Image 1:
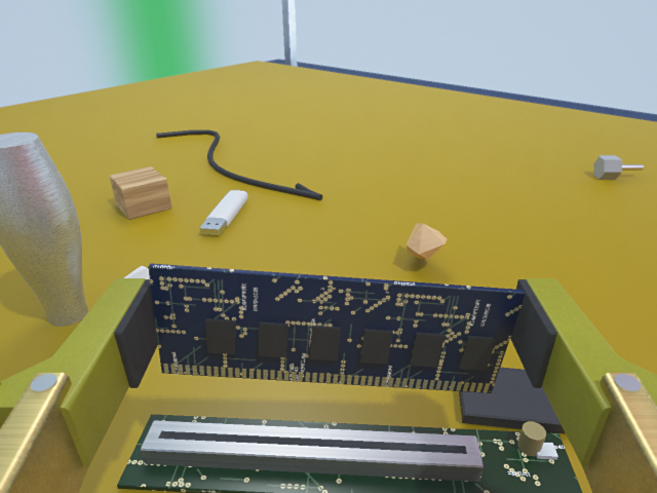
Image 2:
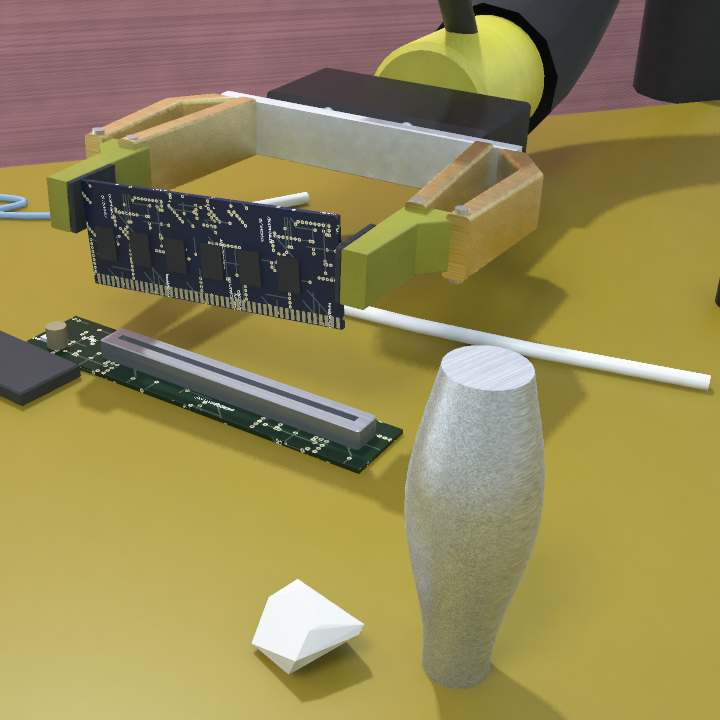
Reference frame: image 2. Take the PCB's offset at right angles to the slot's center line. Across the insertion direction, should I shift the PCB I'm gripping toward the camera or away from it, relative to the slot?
I should shift it toward the camera.
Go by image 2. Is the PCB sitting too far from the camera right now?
Yes
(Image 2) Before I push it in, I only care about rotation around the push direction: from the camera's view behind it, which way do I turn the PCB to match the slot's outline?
Clockwise
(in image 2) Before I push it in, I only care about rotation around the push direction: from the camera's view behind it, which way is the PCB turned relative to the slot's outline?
Counterclockwise
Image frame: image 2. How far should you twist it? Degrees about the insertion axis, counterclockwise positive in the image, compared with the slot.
-3
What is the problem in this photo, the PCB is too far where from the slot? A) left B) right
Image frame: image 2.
A
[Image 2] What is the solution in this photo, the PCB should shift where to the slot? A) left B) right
B
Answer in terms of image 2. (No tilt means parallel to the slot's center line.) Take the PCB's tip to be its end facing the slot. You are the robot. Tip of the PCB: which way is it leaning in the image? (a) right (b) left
a
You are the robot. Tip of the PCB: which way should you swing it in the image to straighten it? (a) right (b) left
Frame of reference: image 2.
b
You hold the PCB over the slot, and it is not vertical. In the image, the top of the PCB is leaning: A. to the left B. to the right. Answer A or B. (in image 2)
A
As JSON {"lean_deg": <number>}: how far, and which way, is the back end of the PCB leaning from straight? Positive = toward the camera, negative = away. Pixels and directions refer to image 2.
{"lean_deg": -3}
